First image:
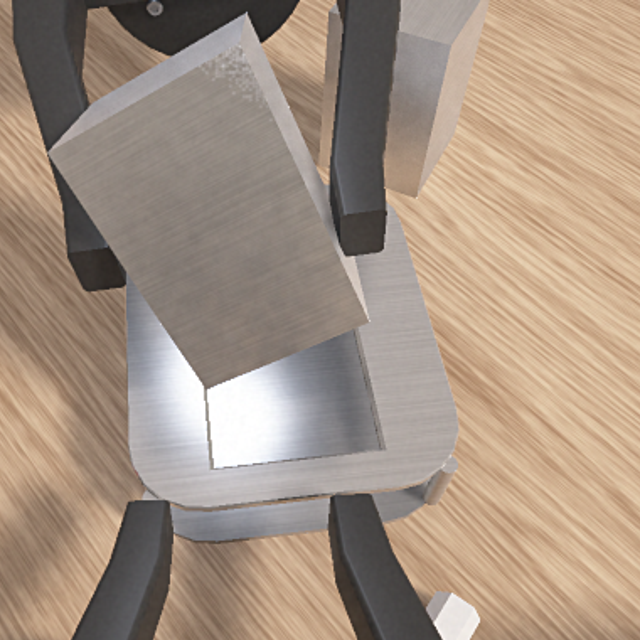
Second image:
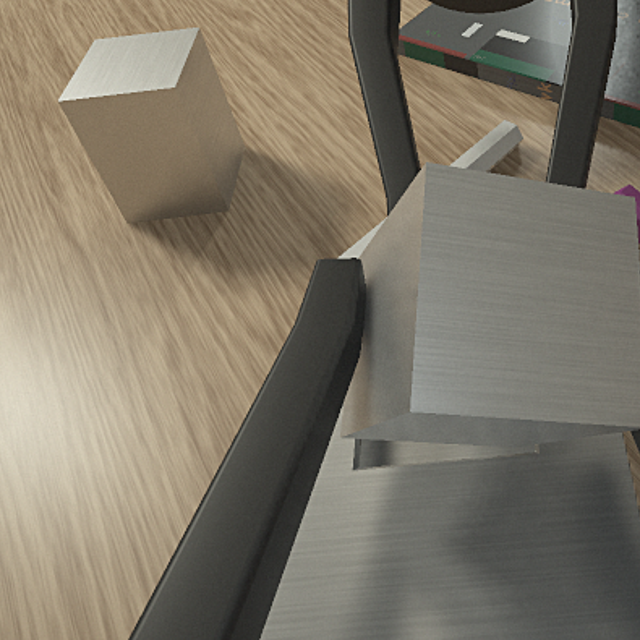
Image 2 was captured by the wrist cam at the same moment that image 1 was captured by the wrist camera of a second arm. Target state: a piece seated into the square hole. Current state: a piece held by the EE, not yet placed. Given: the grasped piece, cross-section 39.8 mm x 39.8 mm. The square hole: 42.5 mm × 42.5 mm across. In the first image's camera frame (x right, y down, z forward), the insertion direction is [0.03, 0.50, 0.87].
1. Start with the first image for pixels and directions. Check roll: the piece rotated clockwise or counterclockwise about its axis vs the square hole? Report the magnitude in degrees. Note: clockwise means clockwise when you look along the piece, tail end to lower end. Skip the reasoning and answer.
1° clockwise

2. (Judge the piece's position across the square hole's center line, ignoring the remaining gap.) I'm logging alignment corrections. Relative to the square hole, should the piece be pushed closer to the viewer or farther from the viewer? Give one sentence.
It should be pushed closer to the viewer.

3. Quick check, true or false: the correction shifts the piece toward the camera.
True

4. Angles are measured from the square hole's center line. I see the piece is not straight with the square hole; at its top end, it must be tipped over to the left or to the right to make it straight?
It must be tipped to the right.

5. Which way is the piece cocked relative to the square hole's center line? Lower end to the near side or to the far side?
Near side

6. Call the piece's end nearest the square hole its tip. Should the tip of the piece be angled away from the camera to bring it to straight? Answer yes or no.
yes
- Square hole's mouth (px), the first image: (286, 385)
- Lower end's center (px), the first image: (283, 314)
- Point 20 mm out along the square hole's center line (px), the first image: (287, 341)
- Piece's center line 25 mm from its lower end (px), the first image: (235, 225)
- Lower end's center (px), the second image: (434, 351)
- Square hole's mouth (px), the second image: (444, 379)
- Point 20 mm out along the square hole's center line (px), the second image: (434, 333)
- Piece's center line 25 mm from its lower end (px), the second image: (469, 331)
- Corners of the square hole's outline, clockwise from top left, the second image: (368, 320), (518, 306), (535, 450), (357, 466)
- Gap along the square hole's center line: 22 mm
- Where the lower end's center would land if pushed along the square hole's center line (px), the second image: (445, 402)
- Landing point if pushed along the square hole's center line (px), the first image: (282, 364)
